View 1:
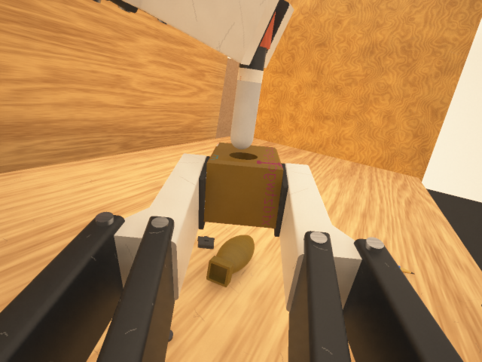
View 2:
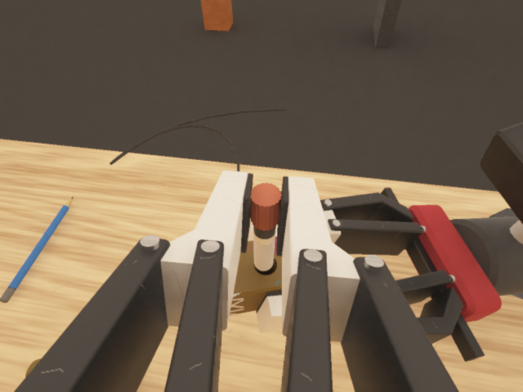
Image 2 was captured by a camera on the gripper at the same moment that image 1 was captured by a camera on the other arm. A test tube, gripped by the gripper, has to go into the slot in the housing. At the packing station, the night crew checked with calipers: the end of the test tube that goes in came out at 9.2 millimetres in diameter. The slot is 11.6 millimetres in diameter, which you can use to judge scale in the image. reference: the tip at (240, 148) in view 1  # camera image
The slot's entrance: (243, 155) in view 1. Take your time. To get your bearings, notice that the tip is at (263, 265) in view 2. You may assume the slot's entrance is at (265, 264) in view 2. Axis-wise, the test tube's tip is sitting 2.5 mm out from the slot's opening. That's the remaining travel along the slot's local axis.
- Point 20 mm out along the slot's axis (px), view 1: (248, 105)
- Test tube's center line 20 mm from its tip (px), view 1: (247, 98)
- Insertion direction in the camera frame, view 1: [-0.09, 0.94, 0.32]
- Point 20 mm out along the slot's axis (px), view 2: (267, 244)
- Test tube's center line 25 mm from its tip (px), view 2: (264, 237)
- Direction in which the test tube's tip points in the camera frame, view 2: [-0.01, 0.65, 0.76]
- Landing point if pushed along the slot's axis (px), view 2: (263, 267)
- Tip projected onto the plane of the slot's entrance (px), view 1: (239, 154)
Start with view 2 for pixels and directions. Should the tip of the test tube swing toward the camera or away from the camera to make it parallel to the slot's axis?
Away
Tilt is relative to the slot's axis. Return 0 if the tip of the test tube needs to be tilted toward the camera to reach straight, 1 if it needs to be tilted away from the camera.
1
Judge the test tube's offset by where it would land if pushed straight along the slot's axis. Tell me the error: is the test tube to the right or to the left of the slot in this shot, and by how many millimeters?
To the left, 1.0 millimeters
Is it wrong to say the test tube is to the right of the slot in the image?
Yes
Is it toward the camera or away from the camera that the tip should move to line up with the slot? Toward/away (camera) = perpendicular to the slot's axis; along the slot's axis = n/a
Away
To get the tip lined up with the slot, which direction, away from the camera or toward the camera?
Away
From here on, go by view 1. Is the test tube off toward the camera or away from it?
away
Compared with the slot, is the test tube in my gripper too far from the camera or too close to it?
It's too far from the camera.
